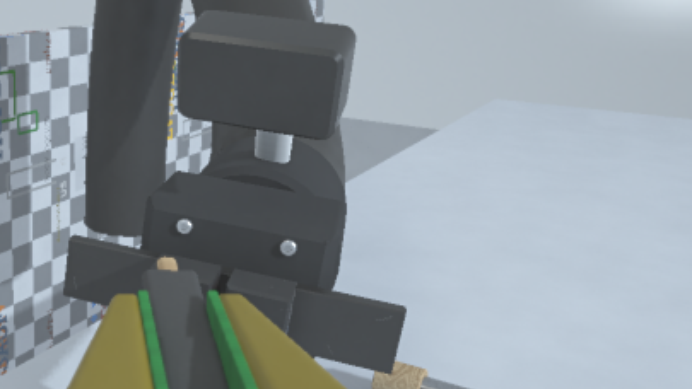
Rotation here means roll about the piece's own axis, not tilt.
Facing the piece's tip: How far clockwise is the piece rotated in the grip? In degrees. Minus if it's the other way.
-1
